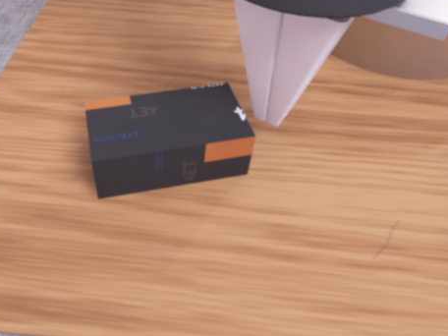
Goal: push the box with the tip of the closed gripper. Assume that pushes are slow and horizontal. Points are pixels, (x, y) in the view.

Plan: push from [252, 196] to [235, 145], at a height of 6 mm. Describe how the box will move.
It slides, and turns counterclockwise by about 30° (seen from above).
